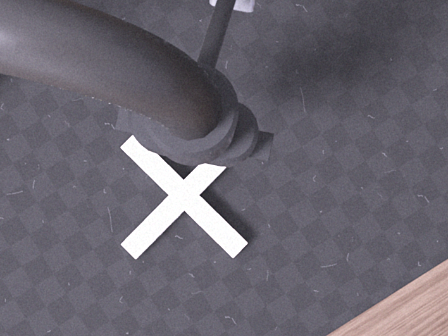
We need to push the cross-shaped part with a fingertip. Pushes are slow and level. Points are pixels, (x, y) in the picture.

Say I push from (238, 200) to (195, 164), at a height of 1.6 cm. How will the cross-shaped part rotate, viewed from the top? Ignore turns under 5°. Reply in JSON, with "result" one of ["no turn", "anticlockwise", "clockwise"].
{"result": "anticlockwise"}
